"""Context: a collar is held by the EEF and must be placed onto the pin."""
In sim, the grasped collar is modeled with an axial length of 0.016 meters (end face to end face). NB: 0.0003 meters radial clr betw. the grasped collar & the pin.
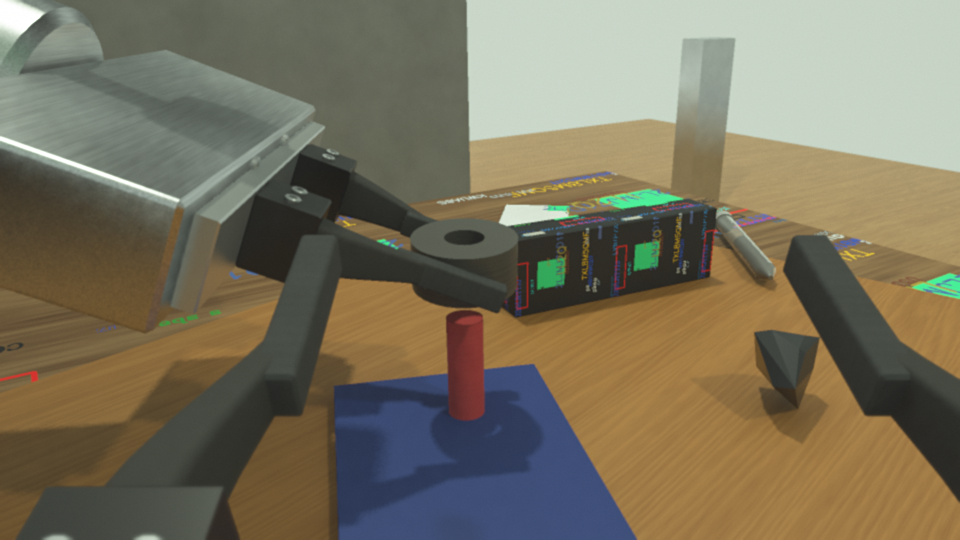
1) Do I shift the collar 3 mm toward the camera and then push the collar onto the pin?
No. Tilt the collar's rear end 4° away from the camera, pivoting on its lower end. Then make that move, and slide it straight on.
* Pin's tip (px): (464,317)
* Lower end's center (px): (464,284)
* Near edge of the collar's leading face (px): (465,308)
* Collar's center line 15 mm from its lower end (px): (464,240)
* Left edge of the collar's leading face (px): (412,285)
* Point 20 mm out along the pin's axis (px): (463,257)
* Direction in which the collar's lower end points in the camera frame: [-0.01, 0.91, 0.42]
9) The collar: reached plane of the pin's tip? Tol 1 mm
No
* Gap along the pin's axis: 10 mm
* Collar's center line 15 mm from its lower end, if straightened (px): (463,239)
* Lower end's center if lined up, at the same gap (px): (463,288)
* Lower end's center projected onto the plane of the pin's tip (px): (465,313)
